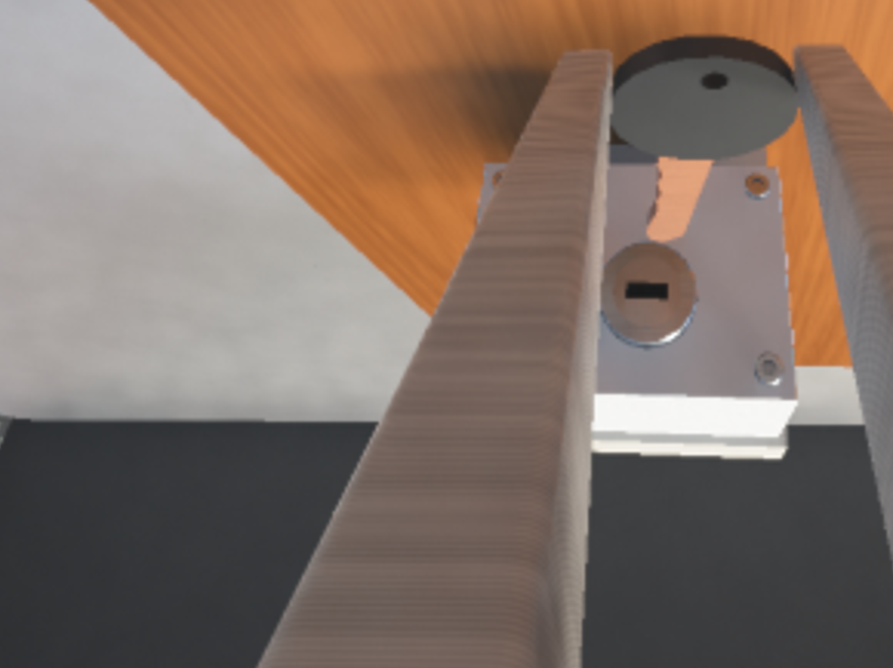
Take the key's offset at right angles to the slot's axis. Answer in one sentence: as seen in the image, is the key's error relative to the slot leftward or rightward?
Its error is rightward.
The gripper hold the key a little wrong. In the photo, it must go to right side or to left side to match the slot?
Left side
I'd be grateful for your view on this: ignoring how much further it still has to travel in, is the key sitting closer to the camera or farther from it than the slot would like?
farther
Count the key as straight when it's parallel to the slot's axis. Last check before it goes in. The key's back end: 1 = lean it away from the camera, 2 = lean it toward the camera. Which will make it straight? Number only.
2
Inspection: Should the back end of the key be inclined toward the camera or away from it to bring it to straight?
The back end should be inclined 3° toward the camera.
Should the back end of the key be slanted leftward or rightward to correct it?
It should be slanted leftward.
